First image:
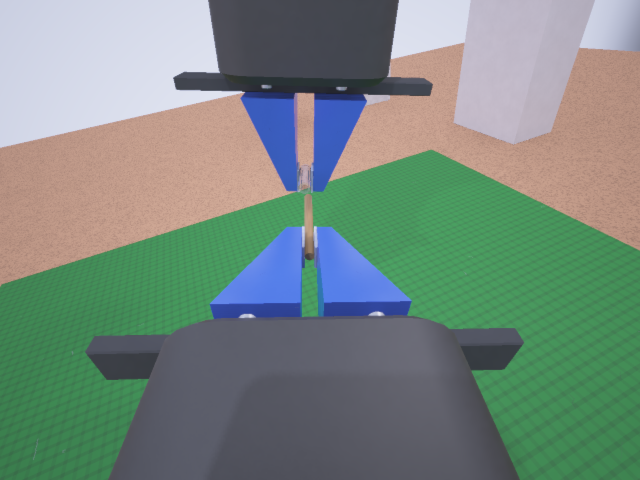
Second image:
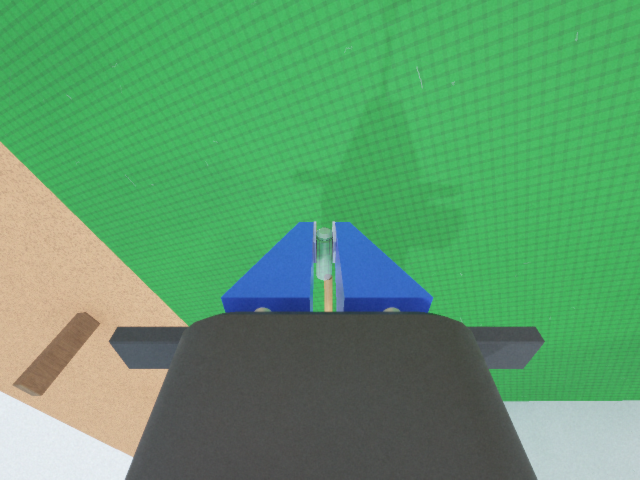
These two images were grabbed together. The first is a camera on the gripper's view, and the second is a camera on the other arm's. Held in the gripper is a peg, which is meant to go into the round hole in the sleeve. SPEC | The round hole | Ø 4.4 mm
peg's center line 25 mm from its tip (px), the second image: (328,308)
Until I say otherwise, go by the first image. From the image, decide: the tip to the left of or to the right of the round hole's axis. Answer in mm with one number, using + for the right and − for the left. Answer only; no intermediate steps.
2.2
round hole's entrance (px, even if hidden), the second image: (324,274)
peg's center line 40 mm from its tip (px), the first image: (309,242)
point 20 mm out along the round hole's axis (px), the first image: (303,206)
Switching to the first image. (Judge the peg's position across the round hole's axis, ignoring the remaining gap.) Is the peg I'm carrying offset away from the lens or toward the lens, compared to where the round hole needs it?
It's offset away from the lens.
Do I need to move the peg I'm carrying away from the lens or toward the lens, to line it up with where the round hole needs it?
I need to move it toward the lens.
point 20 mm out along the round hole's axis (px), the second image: (323,302)
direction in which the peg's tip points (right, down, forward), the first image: [-0.04, -0.62, 0.78]
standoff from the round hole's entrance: 4.6 mm
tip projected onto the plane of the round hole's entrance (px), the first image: (308,193)
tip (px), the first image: (308,197)
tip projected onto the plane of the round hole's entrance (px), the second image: (328,270)
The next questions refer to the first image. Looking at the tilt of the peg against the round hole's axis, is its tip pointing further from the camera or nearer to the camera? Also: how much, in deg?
nearer, 1 deg
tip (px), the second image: (328,276)
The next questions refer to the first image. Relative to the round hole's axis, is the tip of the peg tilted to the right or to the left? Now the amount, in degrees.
left, 1 deg
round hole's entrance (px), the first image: (304,188)
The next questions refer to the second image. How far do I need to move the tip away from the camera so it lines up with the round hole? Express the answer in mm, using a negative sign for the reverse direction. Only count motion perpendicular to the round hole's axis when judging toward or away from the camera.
-3.2
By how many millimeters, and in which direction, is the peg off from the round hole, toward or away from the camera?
3.2 mm away from the camera
